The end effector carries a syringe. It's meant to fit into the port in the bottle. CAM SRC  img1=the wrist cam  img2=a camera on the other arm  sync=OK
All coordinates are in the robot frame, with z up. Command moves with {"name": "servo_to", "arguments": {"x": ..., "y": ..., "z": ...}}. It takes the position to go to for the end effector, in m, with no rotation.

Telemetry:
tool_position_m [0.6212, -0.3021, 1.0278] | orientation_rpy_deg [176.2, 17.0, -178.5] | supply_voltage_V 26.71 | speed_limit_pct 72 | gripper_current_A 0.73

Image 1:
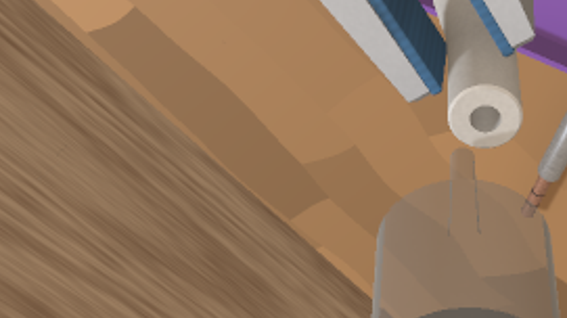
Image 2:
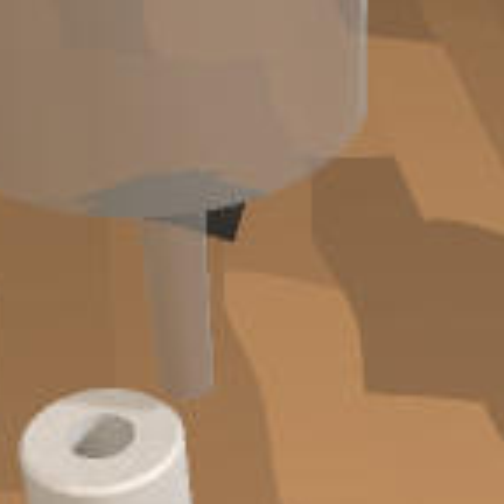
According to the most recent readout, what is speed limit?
72%

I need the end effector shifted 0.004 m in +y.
{"name": "servo_to", "arguments": {"x": 0.6212, "y": -0.2981, "z": 1.0278}}
